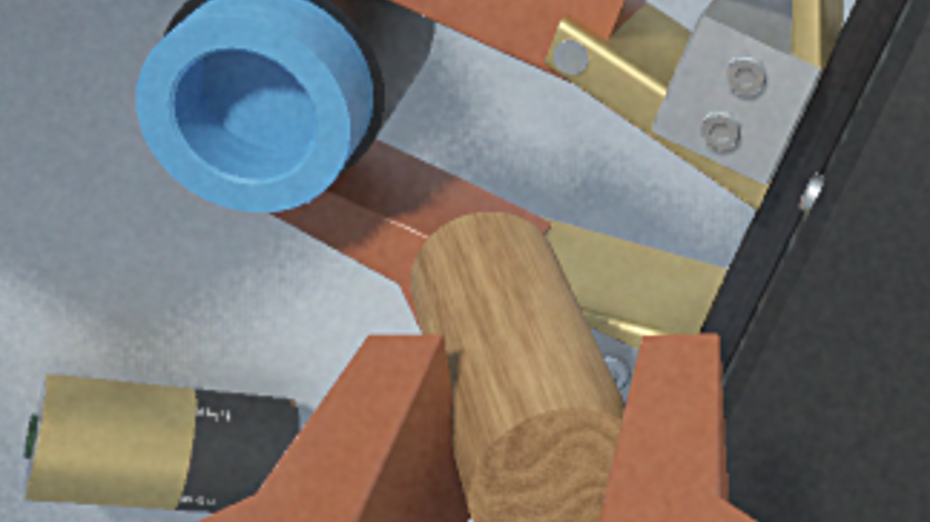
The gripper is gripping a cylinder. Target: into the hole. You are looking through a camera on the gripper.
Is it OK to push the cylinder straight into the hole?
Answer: Not yet. Tilt the cylinder's tail end 20 degrees left, pivoting on its leading end. Move the cylinder 32.7 mm left and 11.0 mm toward the top of the picture. Then guide it straight in.

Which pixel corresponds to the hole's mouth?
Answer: (243, 117)

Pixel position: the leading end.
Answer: (485, 277)

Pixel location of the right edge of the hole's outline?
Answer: (313, 117)

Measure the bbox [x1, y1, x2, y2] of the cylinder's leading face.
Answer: [410, 212, 557, 341]

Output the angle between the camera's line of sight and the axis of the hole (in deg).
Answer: 30

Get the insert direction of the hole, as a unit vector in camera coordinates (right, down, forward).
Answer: [0.00, -0.44, 0.90]

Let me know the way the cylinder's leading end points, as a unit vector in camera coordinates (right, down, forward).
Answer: [-0.35, -0.42, 0.84]

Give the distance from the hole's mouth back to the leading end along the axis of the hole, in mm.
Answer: 20.9

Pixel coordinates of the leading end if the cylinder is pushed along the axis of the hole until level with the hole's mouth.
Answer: (517, 198)

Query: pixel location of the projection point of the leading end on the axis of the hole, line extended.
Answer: (178, 190)

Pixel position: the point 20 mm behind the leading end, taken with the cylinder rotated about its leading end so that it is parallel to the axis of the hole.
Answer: (446, 372)
